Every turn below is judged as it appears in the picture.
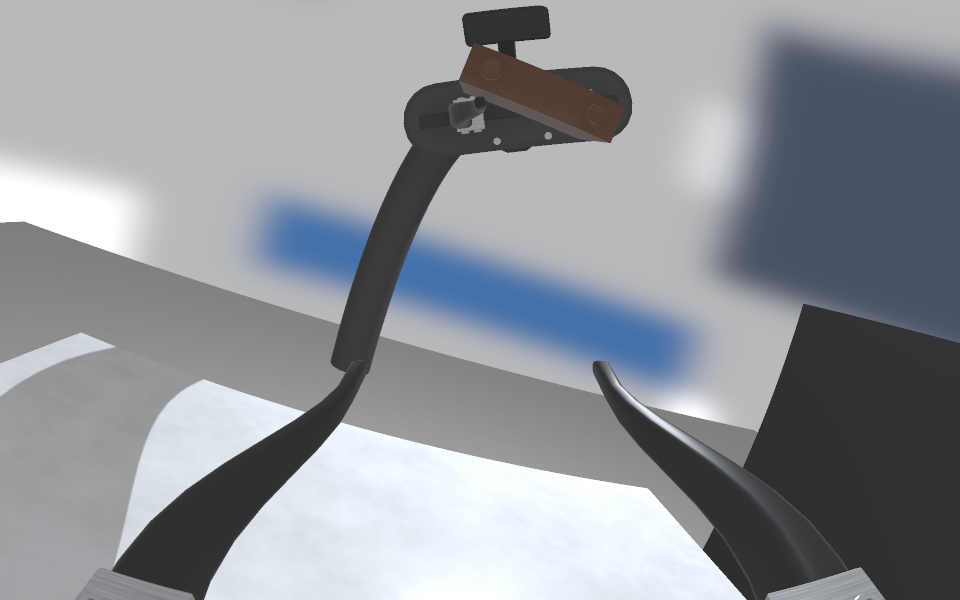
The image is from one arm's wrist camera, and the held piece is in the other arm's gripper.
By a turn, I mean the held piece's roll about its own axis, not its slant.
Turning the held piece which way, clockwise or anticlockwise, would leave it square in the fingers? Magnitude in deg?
anticlockwise, 29°

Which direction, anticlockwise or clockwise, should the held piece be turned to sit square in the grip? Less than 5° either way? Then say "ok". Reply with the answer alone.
anticlockwise

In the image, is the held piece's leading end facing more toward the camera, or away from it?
toward
